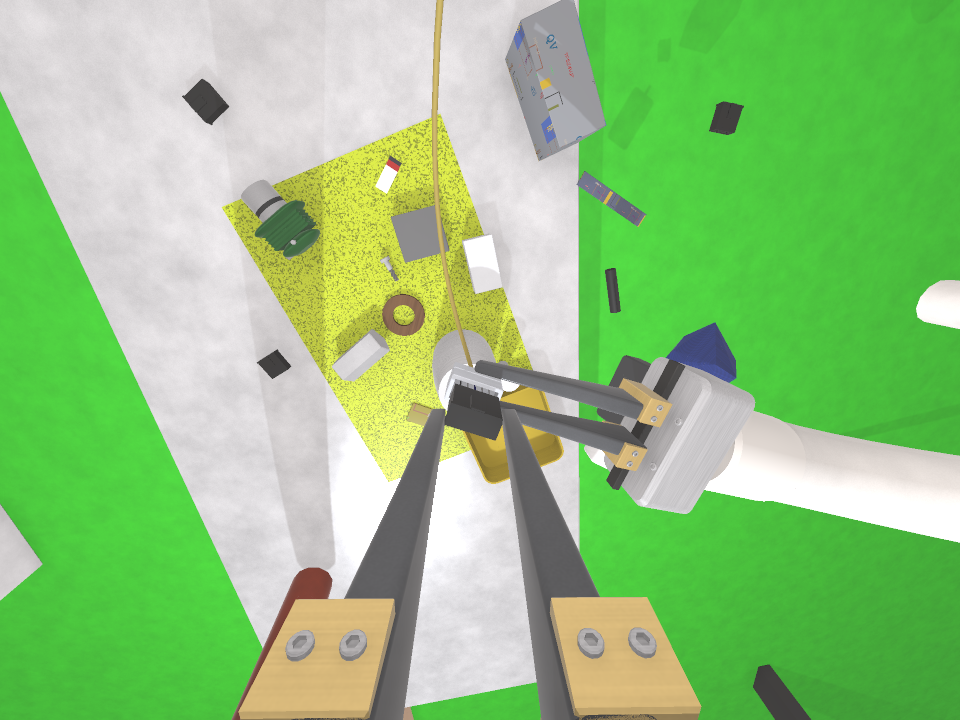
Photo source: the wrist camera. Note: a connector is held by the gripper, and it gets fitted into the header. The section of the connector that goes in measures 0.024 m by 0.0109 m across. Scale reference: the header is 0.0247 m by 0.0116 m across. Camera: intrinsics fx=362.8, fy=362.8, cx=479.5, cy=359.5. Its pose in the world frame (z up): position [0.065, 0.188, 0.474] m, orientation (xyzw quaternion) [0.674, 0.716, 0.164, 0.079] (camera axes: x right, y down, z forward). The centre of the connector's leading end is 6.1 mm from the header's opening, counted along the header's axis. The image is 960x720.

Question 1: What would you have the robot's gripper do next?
It's lined up and straight, so push it straight in.
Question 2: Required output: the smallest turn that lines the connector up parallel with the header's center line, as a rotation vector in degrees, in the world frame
[0, 0, 0]
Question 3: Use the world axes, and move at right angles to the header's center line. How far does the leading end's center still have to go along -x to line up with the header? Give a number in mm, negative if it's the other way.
-0.2
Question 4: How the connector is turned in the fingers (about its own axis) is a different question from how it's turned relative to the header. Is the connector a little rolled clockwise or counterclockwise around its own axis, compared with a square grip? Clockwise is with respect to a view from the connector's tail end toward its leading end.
Clockwise
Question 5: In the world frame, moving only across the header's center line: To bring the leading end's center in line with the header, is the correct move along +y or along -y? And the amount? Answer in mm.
0.1 mm -y
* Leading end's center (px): [473, 399]
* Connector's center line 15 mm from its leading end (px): [473, 411]
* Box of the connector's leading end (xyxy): [448, 383, 498, 415]
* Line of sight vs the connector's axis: 23°
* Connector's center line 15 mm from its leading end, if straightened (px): [473, 411]
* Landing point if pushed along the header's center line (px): [473, 394]
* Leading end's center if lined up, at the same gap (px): [473, 399]
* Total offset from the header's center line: 0.2 mm
